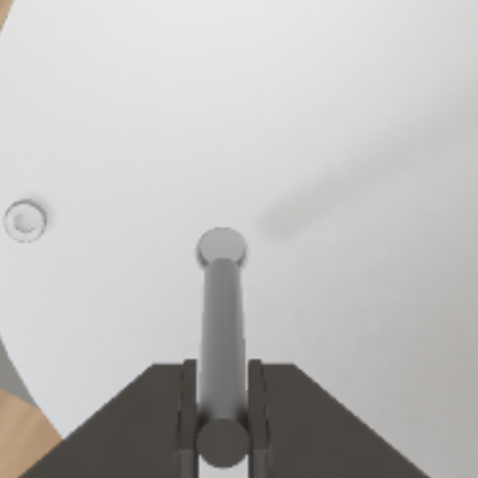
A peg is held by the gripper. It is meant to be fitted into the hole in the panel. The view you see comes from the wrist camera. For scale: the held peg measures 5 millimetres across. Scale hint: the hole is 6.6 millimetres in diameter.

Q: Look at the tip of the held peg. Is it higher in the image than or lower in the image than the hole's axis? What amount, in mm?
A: lower, 0.6 mm
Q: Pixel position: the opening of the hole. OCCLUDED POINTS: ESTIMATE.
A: x=222, y=253
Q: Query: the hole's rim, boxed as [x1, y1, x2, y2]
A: [198, 230, 245, 275]
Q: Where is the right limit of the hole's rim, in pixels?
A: x=245, y=253
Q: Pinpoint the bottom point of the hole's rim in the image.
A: x=222, y=275
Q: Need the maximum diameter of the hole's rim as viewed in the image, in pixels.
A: 47 px
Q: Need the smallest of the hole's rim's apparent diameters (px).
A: 46 px
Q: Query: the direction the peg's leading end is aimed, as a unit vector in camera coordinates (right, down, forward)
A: [0.00, -0.27, 0.96]
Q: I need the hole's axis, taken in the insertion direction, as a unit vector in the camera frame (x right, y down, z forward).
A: [0.00, -0.27, 0.96]
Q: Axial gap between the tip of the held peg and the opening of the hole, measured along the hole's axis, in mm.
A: Unclear when looking along the axis: about 0 to 19 mm. A side view would settle it.
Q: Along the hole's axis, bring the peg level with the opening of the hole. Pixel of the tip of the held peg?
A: x=222, y=257
